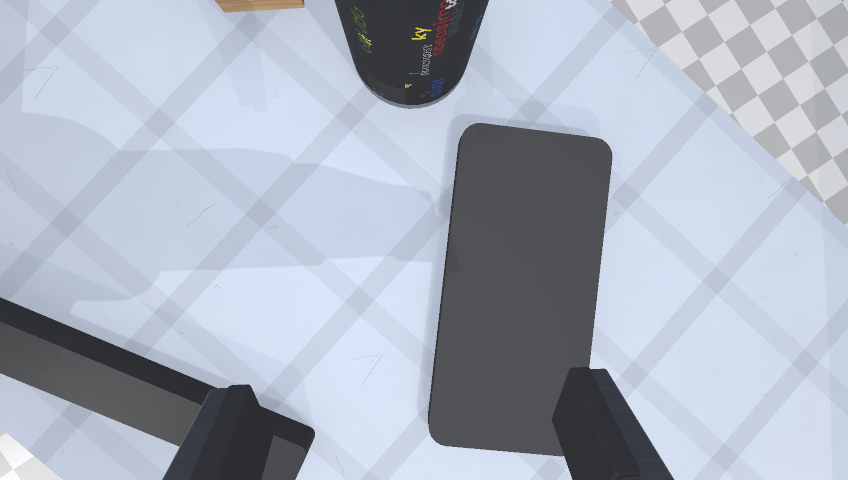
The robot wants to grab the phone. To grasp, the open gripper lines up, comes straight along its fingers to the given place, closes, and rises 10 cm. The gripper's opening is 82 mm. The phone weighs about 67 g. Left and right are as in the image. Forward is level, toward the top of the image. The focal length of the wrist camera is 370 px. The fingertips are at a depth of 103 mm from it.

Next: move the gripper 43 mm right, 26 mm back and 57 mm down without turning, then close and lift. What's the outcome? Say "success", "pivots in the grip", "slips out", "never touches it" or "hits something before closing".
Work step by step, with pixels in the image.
Open fingertips: (416, 407) and (601, 397)
Their height above the table: 10 mm
Way in: clear.
The fingers overlap it by 6 mm from their tips.
Width at the pads: 69 mm
Once gripped, the pads press on it about 5° from head-on.
Weight: about 67 g
Center of mass: (518, 289)
The pads can hold that.
Answer: success
